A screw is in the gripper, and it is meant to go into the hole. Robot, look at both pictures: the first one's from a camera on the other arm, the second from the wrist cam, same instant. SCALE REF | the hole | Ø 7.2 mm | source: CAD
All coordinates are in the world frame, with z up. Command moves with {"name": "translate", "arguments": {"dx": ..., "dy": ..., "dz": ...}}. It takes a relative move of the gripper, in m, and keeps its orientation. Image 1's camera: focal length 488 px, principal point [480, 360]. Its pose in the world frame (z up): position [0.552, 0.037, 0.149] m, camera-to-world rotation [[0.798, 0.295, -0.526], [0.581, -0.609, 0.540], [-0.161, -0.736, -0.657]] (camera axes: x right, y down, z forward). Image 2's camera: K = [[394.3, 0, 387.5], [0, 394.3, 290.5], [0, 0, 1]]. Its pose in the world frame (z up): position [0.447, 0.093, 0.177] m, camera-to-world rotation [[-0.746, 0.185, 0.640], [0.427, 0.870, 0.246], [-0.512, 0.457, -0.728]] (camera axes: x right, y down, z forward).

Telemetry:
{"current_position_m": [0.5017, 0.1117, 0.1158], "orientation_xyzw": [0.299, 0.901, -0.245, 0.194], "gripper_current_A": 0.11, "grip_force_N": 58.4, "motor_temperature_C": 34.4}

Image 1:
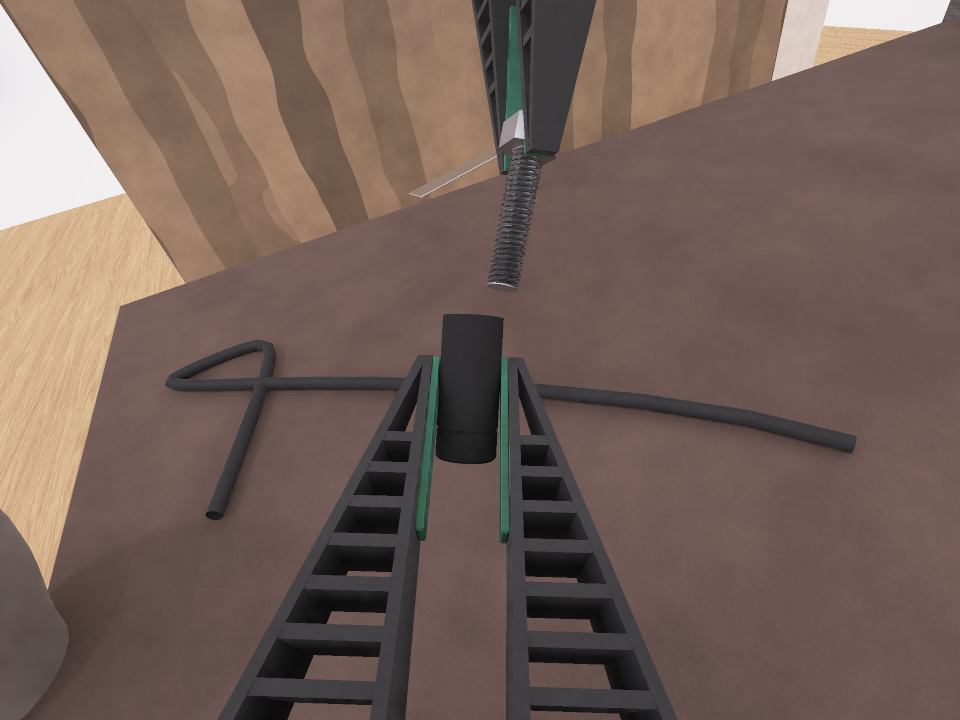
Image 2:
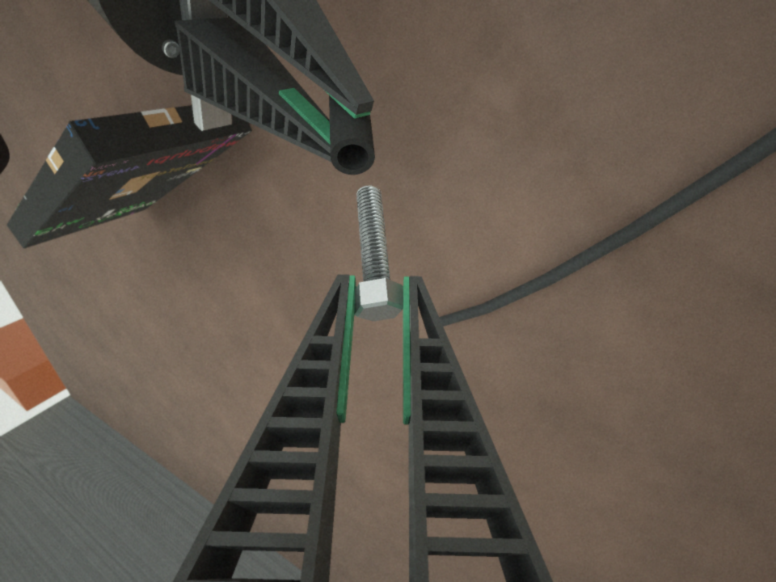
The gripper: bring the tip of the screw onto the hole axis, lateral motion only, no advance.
{"name": "translate", "arguments": {"dx": -0.0015, "dy": -0.0051, "dz": 0.0040}}
